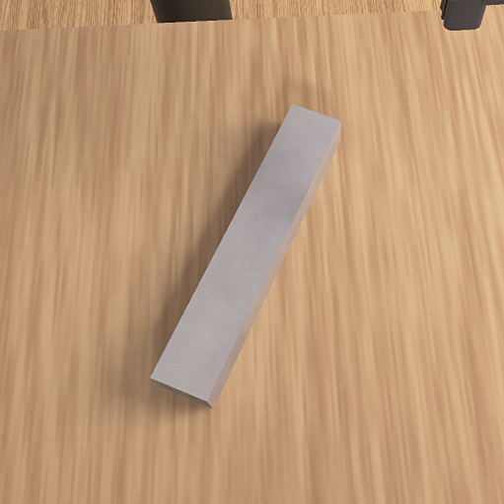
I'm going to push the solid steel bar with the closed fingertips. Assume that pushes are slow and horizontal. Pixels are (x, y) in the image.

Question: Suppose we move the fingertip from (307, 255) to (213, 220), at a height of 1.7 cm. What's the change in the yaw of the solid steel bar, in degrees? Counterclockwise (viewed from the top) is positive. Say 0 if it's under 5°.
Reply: 27
